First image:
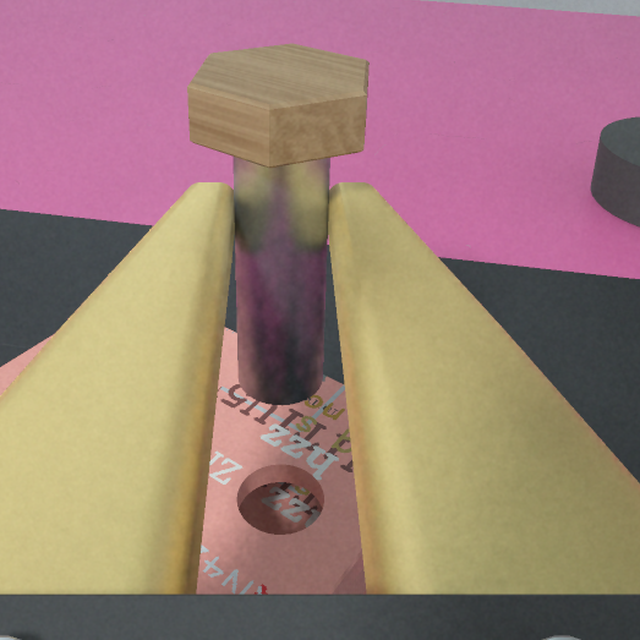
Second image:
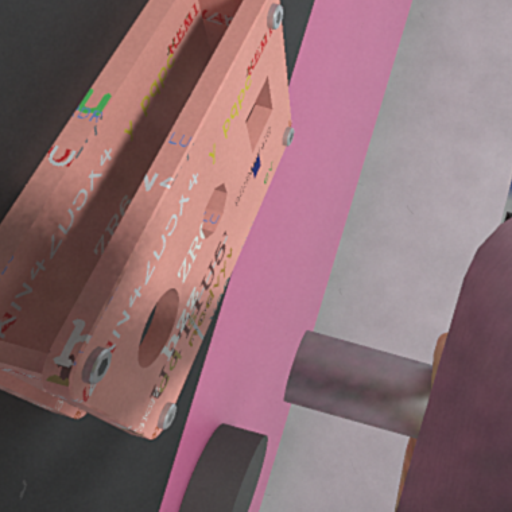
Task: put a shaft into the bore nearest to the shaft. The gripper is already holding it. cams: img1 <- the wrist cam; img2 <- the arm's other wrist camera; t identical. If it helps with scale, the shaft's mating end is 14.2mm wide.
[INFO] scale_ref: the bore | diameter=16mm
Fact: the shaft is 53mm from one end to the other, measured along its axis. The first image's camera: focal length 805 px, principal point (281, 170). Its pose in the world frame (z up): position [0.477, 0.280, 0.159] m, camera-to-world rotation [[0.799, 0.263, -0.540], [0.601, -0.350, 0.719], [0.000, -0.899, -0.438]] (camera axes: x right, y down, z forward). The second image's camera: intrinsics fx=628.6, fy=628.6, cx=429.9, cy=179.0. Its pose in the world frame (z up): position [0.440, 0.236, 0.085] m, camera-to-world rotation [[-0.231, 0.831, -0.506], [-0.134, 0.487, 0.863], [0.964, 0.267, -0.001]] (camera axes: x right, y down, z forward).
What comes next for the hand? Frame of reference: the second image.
It's lined up and straight, so slide it straight in.
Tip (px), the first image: (280, 375)
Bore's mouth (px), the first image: (280, 497)
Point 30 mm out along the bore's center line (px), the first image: (280, 367)
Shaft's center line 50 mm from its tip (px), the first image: (282, 94)
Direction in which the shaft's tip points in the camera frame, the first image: [-0.01, 0.90, 0.43]
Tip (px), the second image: (296, 365)
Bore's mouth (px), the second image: (159, 327)
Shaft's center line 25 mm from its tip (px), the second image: (417, 399)
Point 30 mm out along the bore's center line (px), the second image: (305, 368)
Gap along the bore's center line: 28.1 mm
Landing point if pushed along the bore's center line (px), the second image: (160, 327)
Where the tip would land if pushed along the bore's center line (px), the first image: (280, 497)
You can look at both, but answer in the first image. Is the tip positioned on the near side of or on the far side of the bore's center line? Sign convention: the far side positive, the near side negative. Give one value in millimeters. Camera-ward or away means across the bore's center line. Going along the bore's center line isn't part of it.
0.2
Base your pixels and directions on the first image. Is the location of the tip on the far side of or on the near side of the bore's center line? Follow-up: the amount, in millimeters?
Far side, 0.2 mm
